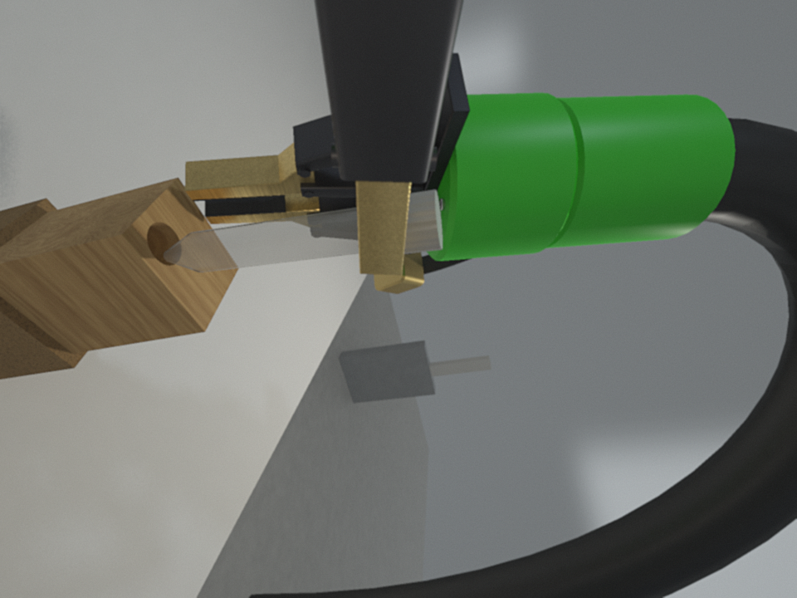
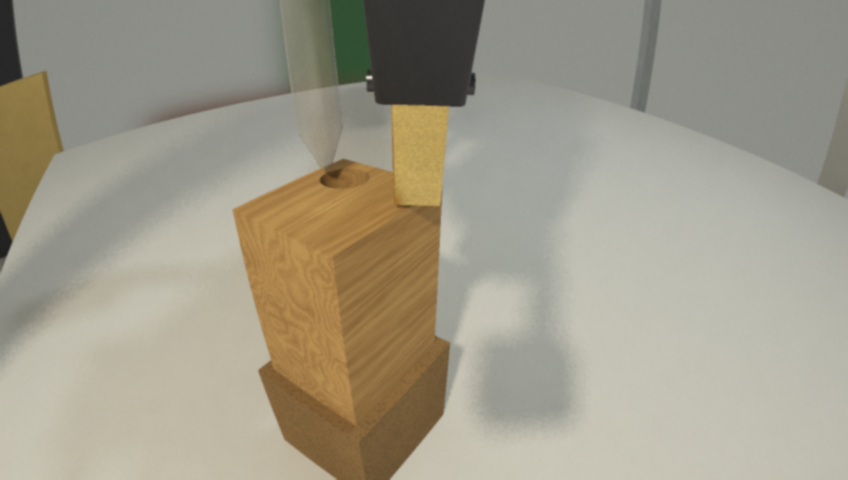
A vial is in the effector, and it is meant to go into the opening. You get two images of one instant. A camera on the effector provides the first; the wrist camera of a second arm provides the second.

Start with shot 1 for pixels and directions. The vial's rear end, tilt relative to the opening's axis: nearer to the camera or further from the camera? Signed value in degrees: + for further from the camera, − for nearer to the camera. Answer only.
-2
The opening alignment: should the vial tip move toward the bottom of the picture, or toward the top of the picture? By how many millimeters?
Up, 4.9 mm
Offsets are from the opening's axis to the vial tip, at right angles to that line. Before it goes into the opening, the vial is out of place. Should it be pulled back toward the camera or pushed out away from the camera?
Pushed out
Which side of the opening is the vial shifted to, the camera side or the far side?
The camera side, 5.0 mm.
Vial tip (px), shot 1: (167, 256)
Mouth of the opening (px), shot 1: (165, 244)
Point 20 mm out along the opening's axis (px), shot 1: (208, 234)
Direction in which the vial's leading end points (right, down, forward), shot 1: [-0.97, 0.09, 0.23]
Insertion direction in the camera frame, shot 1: [-0.96, 0.16, 0.21]
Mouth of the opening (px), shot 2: (344, 178)
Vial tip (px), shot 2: (326, 167)
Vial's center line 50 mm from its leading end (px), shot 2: (307, 23)
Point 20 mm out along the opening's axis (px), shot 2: (341, 122)
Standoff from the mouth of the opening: 3.3 mm
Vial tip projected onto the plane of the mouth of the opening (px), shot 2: (327, 175)
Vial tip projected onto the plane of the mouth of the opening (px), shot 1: (160, 258)
